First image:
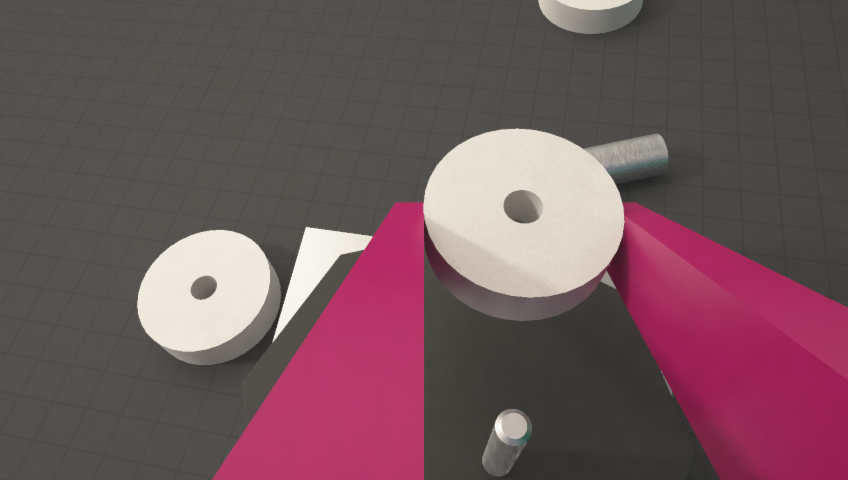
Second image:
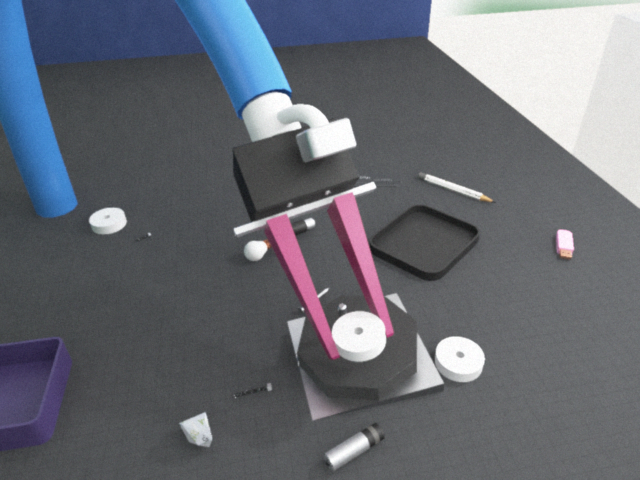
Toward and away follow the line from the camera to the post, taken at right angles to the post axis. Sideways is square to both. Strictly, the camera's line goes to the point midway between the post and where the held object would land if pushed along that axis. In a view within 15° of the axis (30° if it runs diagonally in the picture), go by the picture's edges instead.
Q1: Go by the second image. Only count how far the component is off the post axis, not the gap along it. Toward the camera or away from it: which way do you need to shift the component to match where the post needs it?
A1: Away
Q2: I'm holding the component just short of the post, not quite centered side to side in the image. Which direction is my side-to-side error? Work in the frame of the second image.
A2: Rightward.
